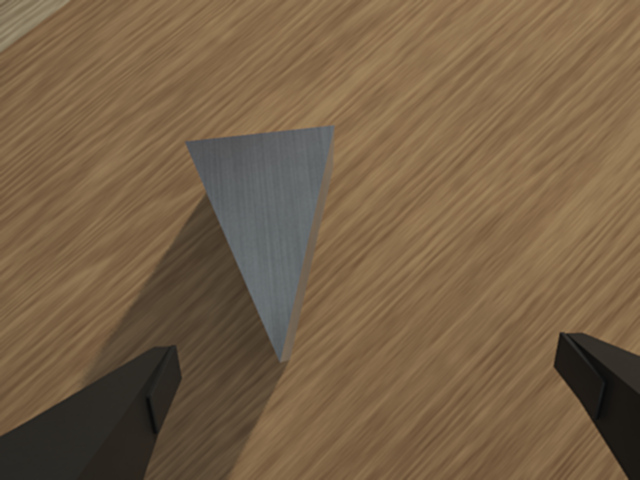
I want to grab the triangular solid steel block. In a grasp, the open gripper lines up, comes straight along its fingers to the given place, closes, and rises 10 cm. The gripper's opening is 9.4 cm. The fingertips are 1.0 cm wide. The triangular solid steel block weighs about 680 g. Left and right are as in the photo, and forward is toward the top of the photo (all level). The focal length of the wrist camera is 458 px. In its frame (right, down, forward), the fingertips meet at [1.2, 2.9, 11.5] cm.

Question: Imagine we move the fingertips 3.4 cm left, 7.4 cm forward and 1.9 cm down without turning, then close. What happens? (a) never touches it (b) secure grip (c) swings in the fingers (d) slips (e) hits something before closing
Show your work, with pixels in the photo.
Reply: Open fingertips: [109, 126] and [395, 116]
Their height above the table: 5.3 cm
Way in: clear.
Between the pads: nothing. They close 1.1 cm short of it.
Answer: a
